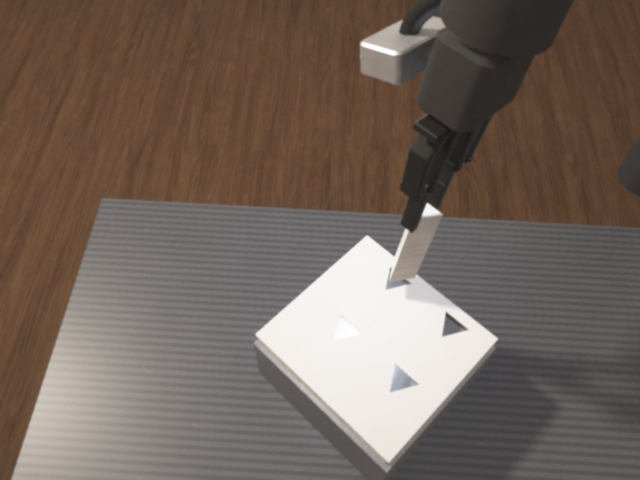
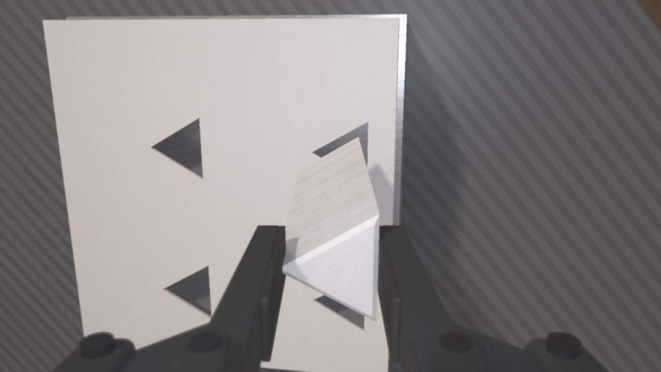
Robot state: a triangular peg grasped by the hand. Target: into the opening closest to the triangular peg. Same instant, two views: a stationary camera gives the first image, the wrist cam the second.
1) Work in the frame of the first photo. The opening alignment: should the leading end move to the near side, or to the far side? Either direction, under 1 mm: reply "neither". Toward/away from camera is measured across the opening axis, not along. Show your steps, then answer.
The first photo: leading end at (398, 274), opening at (395, 280)
The second photo: leading end at (338, 169), opening at (348, 153)
Let g be the gap along the axis, d the offset away from the first photo's camera, and s the offset to the right in the first photo
s ≈ 1.6 mm
In the first photo it looks 6.2 mm out along the axis: 0.5 g + 0.86 d = 6.2
In the second photo it looks 7.5 mm out along the axis: 0.23 g - 0.83 d + 0.51 s = 7.5
Solving: g = 17.8 mm, d = -3.1 mm
=> Far side
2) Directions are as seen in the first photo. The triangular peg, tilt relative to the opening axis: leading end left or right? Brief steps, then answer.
Leading end at (398, 274)
50 mm back along its center line: (411, 241)
If it were straight, that would be at (405, 245)
The difference has a component of 5.1 px right
At about 1.14 px/mm, that's 5.1 / 1.14 = 4.5 mm
Its back end leans asin(4.5 / 50) = 5° that way, so its leading end points left
=> Left
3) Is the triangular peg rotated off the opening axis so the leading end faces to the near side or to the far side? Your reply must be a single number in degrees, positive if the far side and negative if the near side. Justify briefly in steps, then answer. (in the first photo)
If it were straight, the triangular peg would be seen about 31° from end-on
It's seen about 38° from end-on
Its back end leans 38 - 31 = 7° to the far side, so its leading end points to the near side
=> -7
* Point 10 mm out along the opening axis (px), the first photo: (396, 274)
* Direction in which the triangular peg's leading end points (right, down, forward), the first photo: [-0.13, 0.62, 0.77]
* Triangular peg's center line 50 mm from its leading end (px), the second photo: (340, 209)
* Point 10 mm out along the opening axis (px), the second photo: (345, 158)
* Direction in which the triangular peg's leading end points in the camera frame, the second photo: [0.00, -0.27, 0.96]
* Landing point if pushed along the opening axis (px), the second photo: (343, 160)
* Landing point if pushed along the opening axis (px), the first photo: (396, 283)
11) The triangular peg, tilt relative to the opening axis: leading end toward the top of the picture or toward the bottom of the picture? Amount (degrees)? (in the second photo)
Up, 1°
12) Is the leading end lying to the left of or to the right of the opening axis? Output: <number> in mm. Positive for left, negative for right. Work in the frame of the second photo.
2.1
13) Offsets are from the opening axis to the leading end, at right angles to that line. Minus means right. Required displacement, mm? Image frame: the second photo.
-2.1 mm
